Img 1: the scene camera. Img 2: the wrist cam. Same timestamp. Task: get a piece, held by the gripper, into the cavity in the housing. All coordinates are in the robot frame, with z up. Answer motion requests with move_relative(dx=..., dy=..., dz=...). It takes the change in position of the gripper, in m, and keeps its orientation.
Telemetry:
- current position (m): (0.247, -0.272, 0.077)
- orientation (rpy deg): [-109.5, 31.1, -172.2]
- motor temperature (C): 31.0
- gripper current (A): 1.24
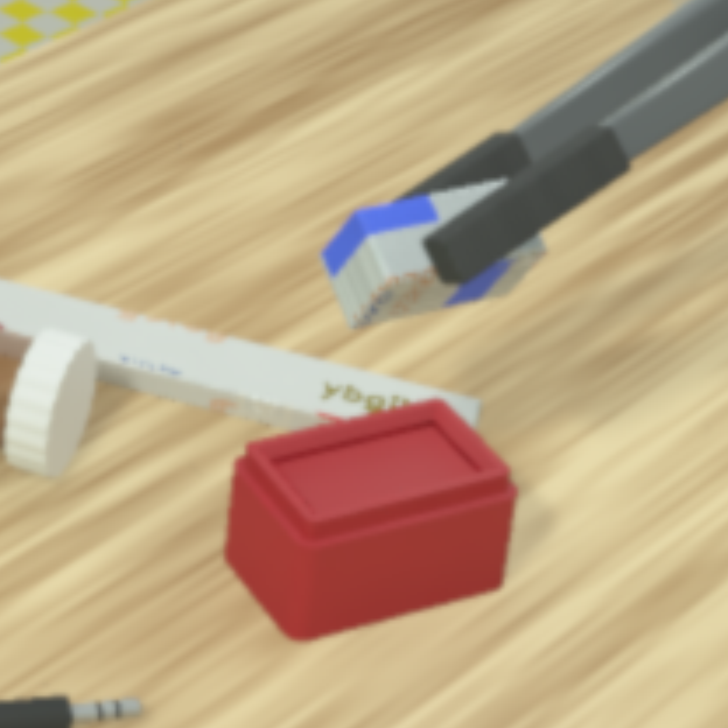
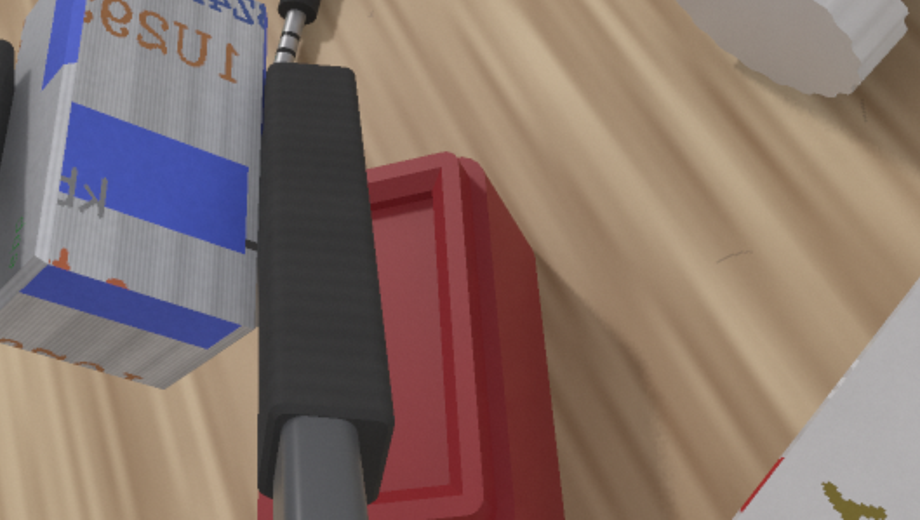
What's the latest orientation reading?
[-109.5, 31.1, -172.2]
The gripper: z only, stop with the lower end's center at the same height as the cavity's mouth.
move_relative(dx=0.000, dy=0.000, dz=-0.040)
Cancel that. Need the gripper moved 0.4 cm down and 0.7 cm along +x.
move_relative(dx=0.007, dy=0.000, dz=-0.004)
